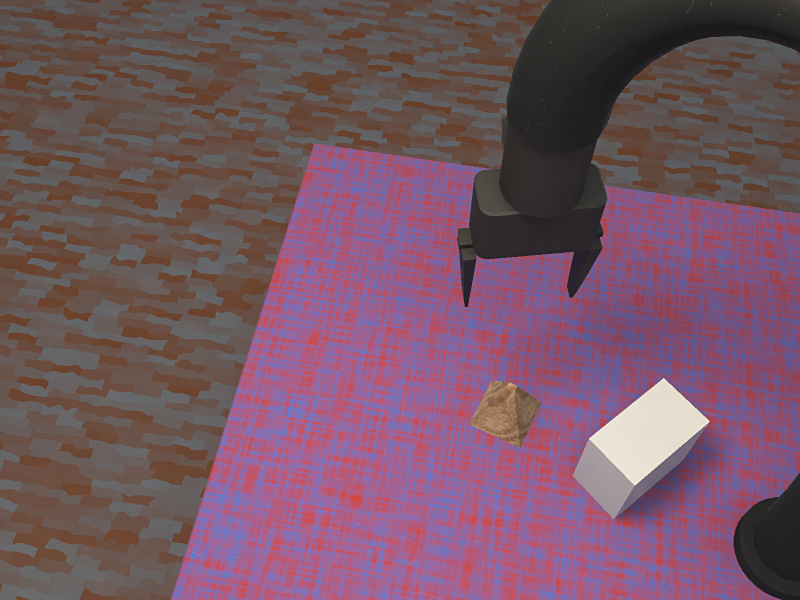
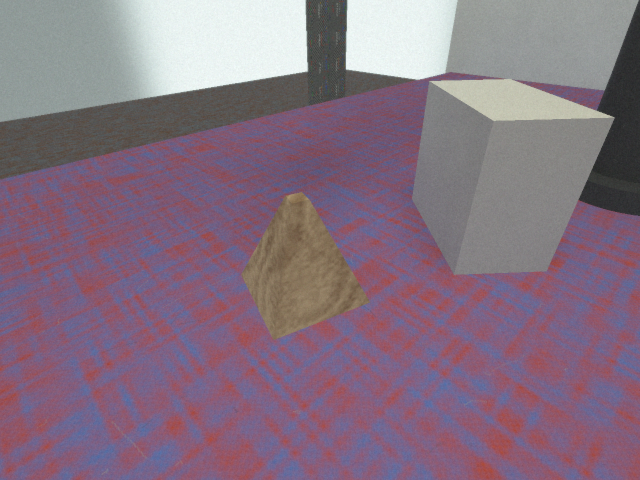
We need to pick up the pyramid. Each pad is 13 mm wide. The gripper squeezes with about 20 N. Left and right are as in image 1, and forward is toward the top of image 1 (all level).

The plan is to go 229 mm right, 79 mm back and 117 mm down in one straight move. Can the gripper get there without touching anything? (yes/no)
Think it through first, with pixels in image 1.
Path of the gripper's tip: [517, 296] to [756, 436]
Height above the table: 159 mm to 43 mm
After 181 mm, a finger hits the box at [637, 400].
Answer: no
